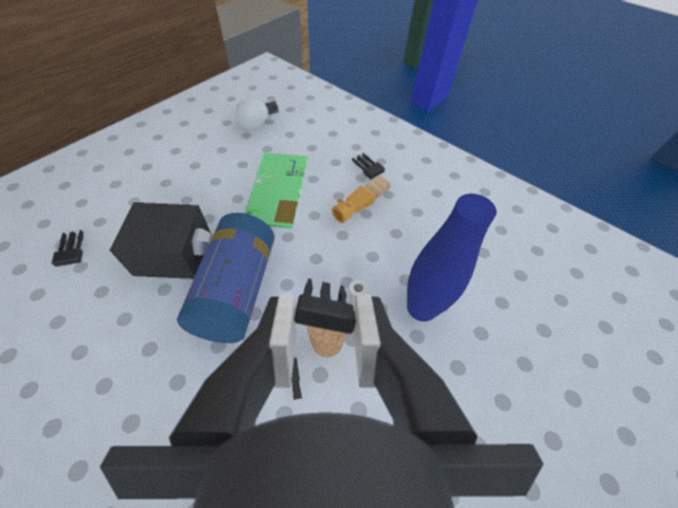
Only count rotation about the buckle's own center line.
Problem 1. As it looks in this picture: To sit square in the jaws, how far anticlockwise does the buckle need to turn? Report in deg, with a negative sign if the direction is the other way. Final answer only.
12
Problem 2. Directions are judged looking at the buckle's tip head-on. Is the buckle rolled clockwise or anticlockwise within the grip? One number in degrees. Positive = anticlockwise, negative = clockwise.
12
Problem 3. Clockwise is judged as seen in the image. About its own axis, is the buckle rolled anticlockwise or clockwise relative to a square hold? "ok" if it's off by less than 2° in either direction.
clockwise
